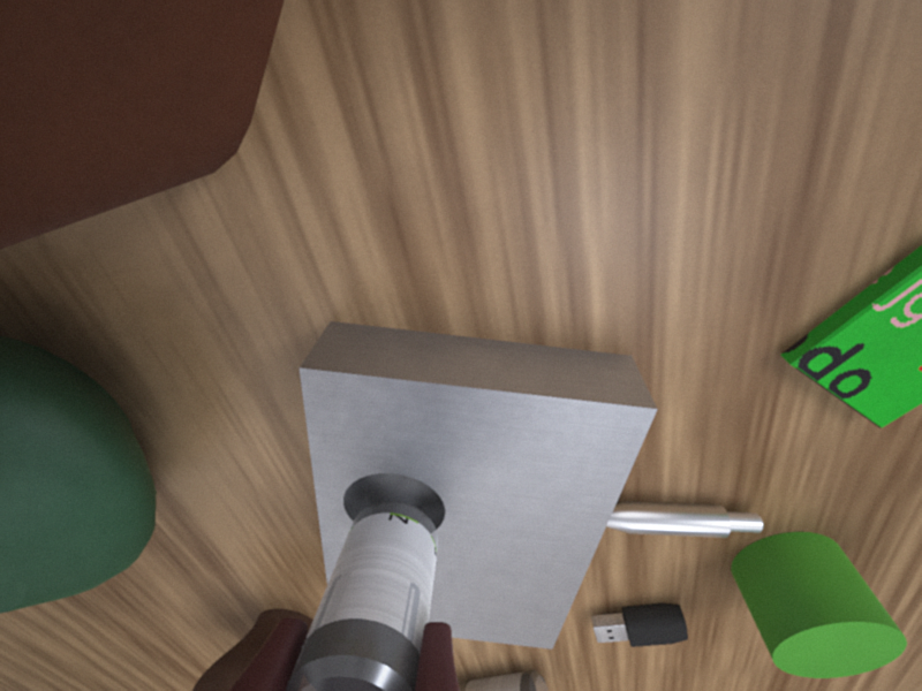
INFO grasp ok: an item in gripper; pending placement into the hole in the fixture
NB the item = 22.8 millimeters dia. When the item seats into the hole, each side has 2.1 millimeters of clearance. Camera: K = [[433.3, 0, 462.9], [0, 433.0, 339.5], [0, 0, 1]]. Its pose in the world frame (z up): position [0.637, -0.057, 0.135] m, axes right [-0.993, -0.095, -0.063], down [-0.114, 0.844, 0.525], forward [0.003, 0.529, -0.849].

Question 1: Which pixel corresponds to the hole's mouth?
(394, 508)
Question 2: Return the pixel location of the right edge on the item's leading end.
(430, 540)
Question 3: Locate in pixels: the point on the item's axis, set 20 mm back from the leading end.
(378, 598)
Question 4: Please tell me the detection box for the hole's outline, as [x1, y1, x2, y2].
[343, 473, 445, 539]
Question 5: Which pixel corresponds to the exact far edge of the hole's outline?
(387, 538)
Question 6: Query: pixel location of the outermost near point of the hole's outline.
(401, 474)
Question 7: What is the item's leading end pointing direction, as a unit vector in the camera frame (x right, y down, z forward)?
[0.03, -0.29, 0.96]
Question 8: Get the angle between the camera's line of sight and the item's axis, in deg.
42
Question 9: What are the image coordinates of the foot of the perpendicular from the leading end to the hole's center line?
(391, 520)
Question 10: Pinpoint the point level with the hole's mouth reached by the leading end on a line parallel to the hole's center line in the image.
(398, 521)
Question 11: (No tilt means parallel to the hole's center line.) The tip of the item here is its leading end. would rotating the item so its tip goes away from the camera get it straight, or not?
no
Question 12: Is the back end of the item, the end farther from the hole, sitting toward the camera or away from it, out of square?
Toward the camera
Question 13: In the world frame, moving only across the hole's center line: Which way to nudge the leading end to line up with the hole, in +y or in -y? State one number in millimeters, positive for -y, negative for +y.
5.2
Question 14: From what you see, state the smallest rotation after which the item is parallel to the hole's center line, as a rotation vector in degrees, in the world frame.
[-15, 0, 0]
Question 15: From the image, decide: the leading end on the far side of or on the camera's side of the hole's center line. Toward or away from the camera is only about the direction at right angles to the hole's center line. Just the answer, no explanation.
far side
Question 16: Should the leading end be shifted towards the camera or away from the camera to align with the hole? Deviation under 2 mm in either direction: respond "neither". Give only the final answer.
towards
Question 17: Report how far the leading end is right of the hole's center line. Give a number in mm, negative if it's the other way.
1.7
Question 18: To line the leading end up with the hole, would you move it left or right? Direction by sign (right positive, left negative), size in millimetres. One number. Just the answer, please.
-1.7
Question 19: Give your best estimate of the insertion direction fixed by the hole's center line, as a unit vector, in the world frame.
[0.00, 0.00, -1.00]
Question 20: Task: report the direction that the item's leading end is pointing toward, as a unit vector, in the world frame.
[0.00, 0.26, -0.97]
